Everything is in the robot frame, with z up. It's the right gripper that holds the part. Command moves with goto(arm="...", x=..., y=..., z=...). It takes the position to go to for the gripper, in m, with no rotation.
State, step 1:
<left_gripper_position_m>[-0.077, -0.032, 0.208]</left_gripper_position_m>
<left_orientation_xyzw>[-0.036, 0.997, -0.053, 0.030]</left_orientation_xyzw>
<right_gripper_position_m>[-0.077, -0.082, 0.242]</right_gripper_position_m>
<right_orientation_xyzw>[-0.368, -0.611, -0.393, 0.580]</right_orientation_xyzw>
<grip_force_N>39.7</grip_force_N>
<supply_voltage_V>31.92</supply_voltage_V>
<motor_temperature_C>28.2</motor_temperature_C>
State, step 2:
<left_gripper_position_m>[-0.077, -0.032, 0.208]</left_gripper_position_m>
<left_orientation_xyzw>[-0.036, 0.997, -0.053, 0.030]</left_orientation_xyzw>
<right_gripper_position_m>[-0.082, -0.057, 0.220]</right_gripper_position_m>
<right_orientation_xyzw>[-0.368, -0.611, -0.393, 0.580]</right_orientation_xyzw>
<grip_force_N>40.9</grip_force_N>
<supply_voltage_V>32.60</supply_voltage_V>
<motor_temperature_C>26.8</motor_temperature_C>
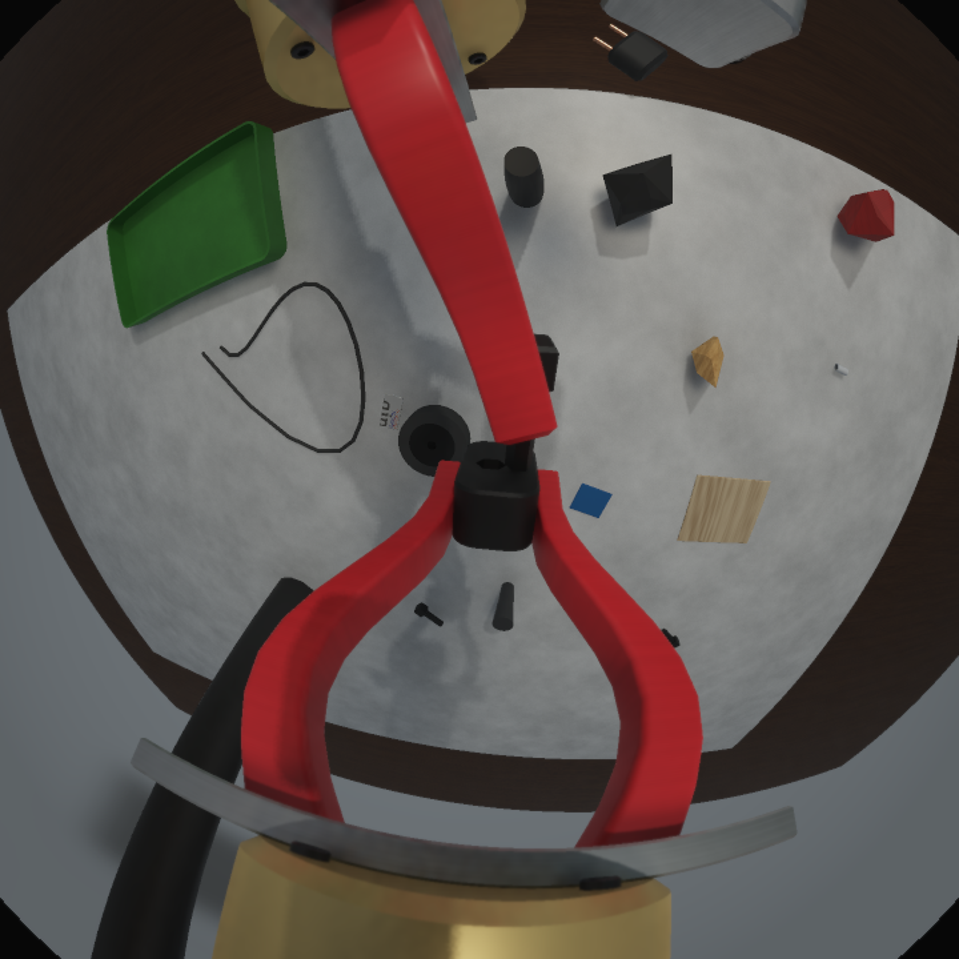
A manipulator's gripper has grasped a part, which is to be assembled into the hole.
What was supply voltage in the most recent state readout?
32.60 V
